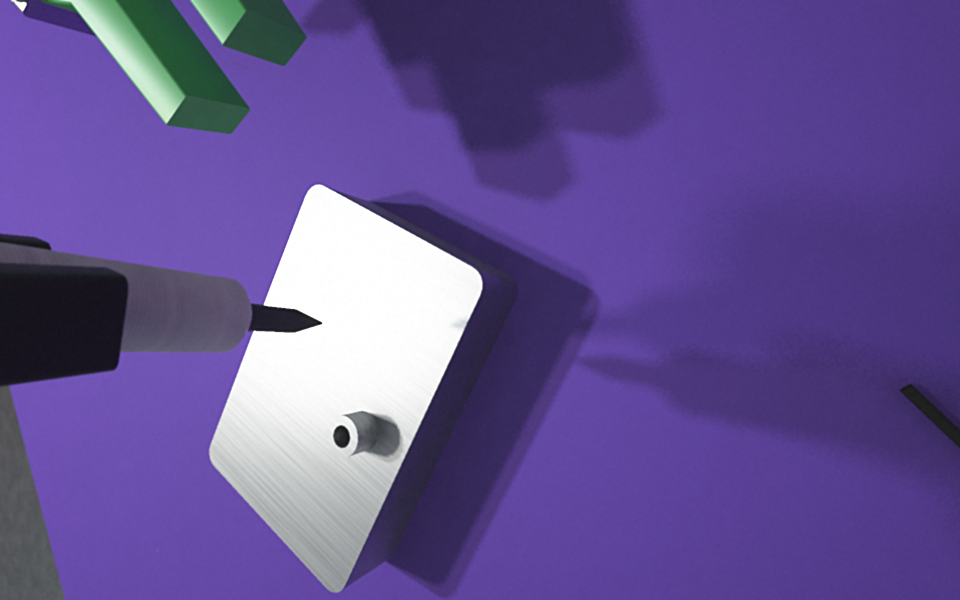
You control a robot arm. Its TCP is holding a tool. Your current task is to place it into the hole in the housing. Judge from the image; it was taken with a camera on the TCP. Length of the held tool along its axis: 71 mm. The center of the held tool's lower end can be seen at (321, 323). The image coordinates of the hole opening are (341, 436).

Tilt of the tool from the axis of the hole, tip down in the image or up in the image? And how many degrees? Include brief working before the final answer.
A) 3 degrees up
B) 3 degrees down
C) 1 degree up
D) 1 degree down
Tip at (321, 323)
30 mm back along its center line: (200, 313)
If it were straight, that would be at (197, 322)
The difference has a component of 8.6 px up in the image
At about 5.43 px/mm, that's 8.6 / 5.43 = 1.6 mm
Its tail end leans asin(1.6 / 30) = 3° that way, so its tip points down in the image
Answer: B
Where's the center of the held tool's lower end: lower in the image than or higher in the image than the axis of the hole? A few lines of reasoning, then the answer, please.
Tip at (321, 323), hole at (341, 436)
Gap along the axis ≈ 14.2 mm
Pushed straight in, it lands at (362, 323)
Its miss has a component of 109.1 px up in the image
Scale that way ≈ 3.84 px/mm
Offset = 109.1 / 3.84 = 28.4 mm
Answer: higher
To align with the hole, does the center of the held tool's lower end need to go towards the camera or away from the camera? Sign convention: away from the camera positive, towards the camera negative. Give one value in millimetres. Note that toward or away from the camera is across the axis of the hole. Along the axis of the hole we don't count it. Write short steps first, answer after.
Tip at (321, 323), hole at (341, 436)
Gap along the axis ≈ 14.2 mm
Pushed straight in, it lands at (362, 323)
Its miss has a component of 32.6 px towards the camera
Scale that way ≈ 2.91 px/mm
Offset = 32.6 / 2.91 = 11.2 mm
Answer: 11.2
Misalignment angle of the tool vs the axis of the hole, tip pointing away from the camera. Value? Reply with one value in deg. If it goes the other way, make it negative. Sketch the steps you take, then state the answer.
Tip at (321, 323)
30 mm back along its center line: (200, 313)
If it were straight, that would be at (197, 322)
The difference has a component of 2.5 px towards the camera
At about 3.51 px/mm, that's 2.5 / 3.51 = 0.7 mm
Its tail end leans asin(0.7 / 30) = 1° that way, so its tip points away from the camera
Answer: 1
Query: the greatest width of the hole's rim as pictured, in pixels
23 px
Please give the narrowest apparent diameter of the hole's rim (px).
17 px
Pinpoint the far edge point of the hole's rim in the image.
(333, 437)
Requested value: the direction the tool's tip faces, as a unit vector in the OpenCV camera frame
[0.45, 0.11, 0.89]
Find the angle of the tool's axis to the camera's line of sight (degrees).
45 degrees
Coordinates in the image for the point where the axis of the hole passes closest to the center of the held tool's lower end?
(298, 448)
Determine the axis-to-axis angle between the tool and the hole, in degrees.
3 degrees
